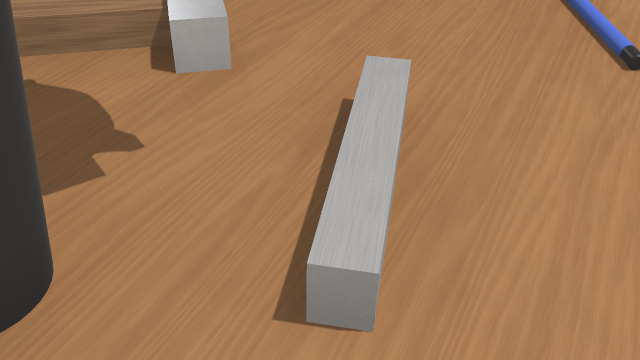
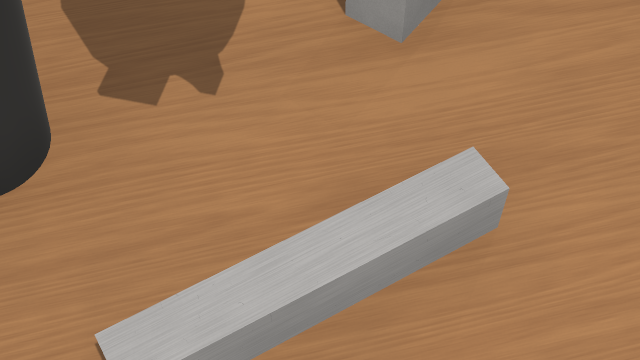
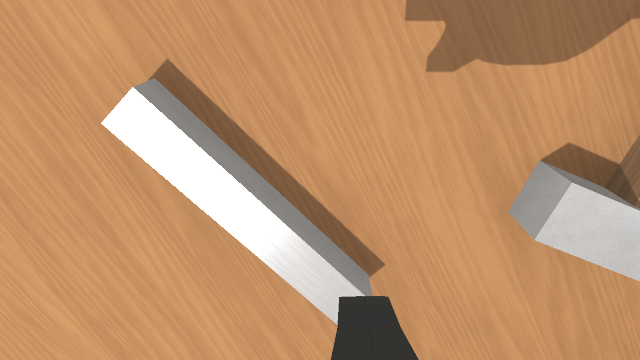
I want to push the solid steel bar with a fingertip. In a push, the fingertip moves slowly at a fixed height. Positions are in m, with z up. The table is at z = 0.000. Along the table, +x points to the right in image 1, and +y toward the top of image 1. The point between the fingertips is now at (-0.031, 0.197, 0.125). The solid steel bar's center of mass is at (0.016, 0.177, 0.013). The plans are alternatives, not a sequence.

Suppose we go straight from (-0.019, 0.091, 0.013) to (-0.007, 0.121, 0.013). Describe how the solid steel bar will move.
It slides along with almost no turn.

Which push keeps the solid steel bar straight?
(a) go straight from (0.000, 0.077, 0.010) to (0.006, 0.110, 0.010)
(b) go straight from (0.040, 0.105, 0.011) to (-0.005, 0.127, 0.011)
(a)

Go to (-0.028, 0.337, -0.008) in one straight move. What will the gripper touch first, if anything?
The table
